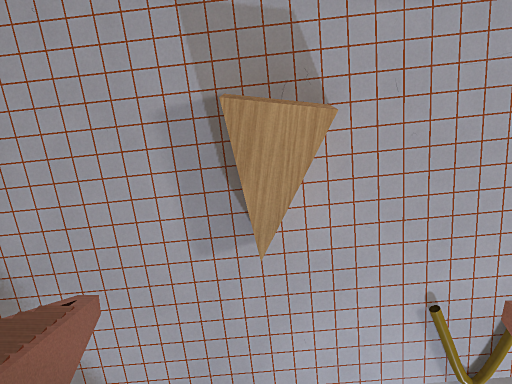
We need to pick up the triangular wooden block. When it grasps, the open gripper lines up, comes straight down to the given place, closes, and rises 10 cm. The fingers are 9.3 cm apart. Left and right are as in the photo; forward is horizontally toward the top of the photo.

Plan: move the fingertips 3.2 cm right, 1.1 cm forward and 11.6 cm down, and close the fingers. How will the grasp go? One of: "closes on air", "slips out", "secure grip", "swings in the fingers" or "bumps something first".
bumps something first
